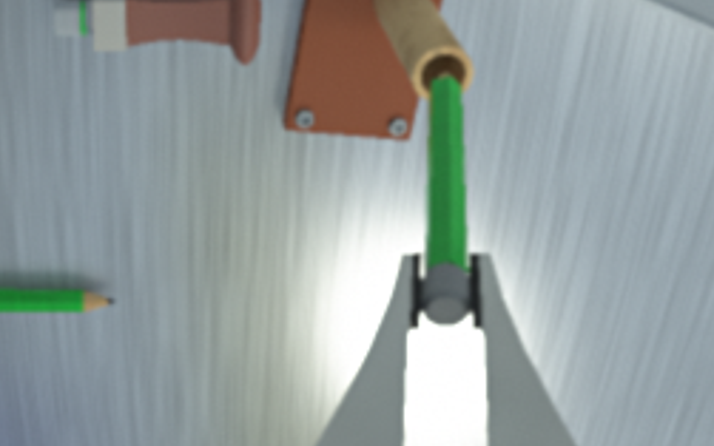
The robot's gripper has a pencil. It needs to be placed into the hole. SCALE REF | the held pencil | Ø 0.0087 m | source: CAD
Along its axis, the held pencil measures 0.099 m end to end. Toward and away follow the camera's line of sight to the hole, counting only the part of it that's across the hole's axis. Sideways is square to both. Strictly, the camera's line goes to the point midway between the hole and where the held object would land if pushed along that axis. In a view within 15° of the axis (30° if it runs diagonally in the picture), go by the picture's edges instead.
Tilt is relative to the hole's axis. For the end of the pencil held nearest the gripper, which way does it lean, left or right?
left
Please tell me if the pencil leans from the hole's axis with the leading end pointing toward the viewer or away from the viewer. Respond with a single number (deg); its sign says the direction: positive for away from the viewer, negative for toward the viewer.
7.5
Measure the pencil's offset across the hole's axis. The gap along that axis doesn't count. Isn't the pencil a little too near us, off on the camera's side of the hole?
Yes
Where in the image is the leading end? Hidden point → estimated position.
x=445, y=72
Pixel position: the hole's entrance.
x=443, y=75
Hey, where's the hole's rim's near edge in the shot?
x=432, y=57
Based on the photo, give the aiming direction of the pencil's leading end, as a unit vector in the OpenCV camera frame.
[0.00, -0.44, 0.90]
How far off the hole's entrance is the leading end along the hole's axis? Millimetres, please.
2 mm
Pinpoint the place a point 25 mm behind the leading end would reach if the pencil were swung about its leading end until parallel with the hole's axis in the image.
x=472, y=117
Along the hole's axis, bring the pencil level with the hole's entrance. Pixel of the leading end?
x=443, y=69
